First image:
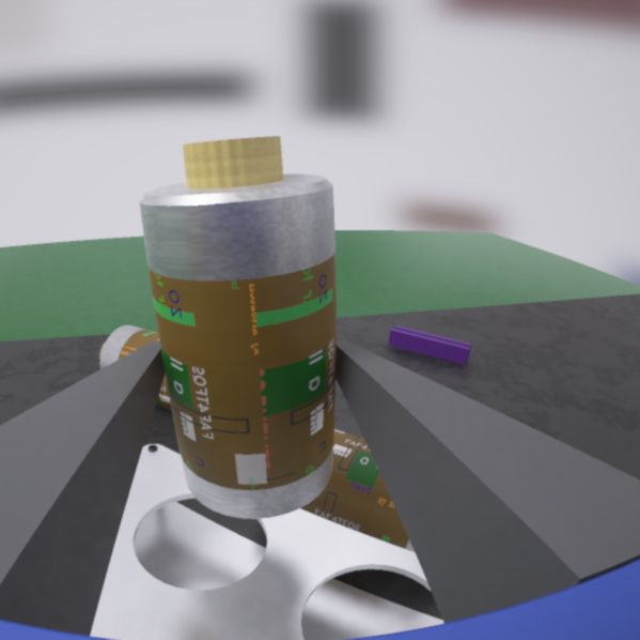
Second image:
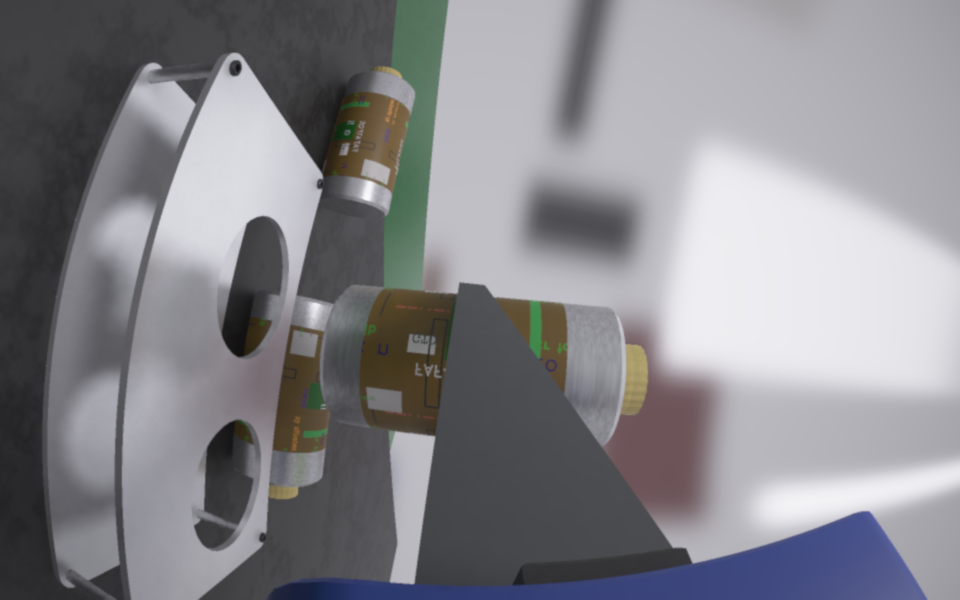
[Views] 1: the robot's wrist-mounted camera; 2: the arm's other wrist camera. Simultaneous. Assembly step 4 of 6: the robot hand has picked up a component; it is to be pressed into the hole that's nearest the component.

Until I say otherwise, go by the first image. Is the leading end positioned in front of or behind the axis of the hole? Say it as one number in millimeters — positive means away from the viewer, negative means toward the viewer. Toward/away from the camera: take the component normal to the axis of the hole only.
0.9
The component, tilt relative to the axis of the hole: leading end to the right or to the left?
Right
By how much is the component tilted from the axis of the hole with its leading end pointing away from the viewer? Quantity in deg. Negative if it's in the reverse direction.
1
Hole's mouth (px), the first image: (200, 536)
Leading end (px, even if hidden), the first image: (258, 468)
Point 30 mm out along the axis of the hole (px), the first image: (196, 483)
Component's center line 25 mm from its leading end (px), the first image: (254, 412)
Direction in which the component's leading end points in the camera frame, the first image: [0.09, 0.92, 0.38]
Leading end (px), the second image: (345, 353)
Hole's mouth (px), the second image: (257, 288)
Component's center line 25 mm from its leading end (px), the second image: (408, 361)
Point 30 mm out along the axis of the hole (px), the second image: (327, 300)
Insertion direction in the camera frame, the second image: [-0.99, -0.16, -0.01]
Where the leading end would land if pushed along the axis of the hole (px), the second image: (264, 336)
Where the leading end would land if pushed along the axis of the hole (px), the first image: (255, 535)
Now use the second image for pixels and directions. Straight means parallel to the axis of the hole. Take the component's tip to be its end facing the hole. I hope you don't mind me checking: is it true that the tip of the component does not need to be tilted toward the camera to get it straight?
No
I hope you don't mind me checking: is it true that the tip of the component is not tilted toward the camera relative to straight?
Yes
